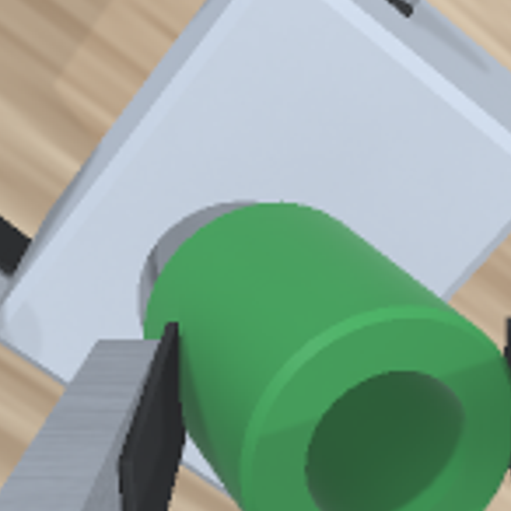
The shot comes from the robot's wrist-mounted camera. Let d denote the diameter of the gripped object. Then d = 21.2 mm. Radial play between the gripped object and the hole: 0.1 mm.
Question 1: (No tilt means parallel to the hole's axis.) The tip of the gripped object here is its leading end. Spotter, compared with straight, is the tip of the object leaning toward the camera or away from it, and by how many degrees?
Away from the camera, 5.2°

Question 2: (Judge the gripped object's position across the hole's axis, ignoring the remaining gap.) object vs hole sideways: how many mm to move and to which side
1.9 mm, left

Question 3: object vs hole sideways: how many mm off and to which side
1.9 mm, right

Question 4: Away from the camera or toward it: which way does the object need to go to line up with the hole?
away

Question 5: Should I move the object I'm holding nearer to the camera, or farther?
I should move it farther.

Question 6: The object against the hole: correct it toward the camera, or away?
away

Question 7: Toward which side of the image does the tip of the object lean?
Left

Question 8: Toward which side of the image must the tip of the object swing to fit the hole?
Right
